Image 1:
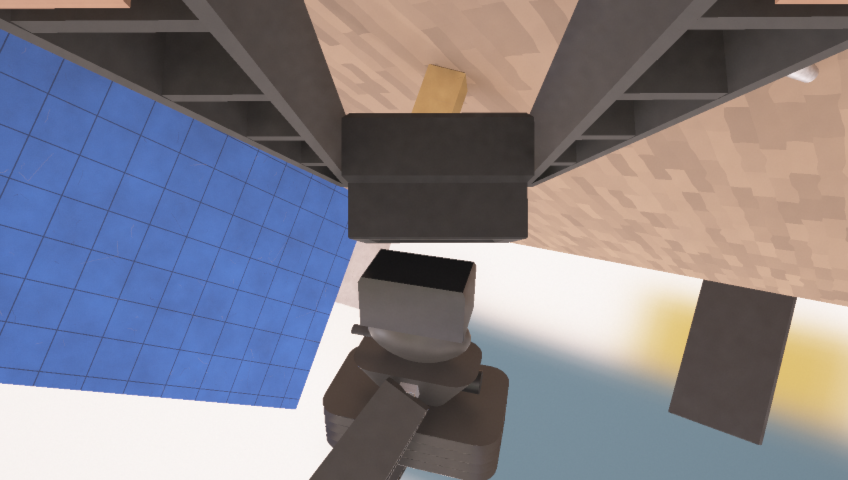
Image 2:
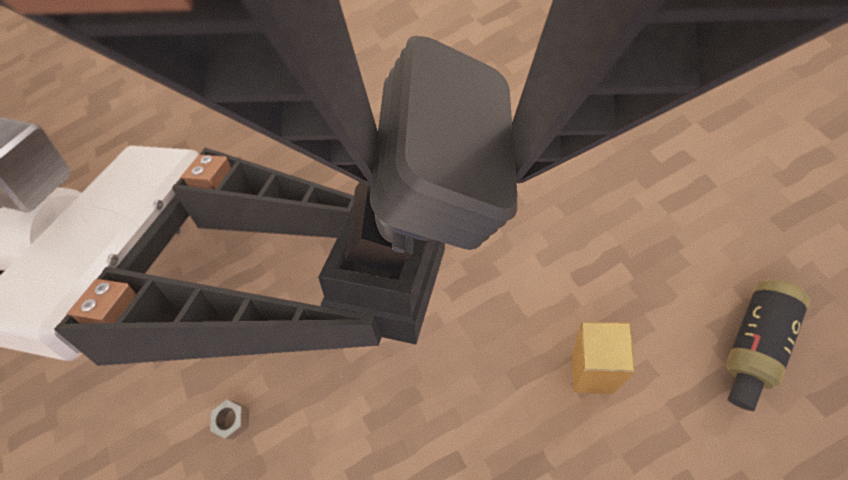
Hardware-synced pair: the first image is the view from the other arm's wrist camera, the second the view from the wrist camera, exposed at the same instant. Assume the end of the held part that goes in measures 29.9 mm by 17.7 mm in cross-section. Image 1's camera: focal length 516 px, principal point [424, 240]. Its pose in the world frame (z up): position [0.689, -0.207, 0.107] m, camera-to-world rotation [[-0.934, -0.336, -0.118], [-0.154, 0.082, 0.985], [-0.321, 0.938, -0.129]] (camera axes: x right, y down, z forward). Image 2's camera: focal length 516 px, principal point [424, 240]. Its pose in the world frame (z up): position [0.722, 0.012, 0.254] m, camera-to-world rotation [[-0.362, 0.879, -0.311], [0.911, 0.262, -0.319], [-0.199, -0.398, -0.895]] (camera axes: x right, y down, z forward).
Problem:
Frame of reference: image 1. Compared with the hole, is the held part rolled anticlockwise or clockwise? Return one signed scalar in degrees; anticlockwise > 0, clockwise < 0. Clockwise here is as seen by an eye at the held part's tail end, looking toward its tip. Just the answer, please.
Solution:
14
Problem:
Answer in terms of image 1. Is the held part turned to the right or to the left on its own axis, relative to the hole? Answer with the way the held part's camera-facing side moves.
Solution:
left
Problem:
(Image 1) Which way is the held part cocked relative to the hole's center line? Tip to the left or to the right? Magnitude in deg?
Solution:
right, 1°
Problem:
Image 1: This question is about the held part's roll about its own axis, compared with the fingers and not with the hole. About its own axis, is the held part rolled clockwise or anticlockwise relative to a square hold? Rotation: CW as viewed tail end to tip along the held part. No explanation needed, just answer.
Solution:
clockwise
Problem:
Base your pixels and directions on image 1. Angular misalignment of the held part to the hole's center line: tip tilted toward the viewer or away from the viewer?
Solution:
toward
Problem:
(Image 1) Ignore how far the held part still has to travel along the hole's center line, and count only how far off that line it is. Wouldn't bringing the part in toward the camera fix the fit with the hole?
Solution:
No
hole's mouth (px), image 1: [436, 241]
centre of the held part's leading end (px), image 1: [418, 269]
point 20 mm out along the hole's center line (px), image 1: [436, 311]
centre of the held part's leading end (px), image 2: [372, 231]
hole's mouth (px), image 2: [382, 236]
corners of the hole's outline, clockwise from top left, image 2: [369, 200], [423, 209], [398, 278], [338, 266]
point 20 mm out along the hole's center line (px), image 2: [377, 197]
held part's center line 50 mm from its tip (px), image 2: [440, 145]
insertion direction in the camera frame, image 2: [0.03, 0.66, 0.75]
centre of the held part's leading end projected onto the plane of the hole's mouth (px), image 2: [374, 246]
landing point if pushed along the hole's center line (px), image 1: [418, 241]
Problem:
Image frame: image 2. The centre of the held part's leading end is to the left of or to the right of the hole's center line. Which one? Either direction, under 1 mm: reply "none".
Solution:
left
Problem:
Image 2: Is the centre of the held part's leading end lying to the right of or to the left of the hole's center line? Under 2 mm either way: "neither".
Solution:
left
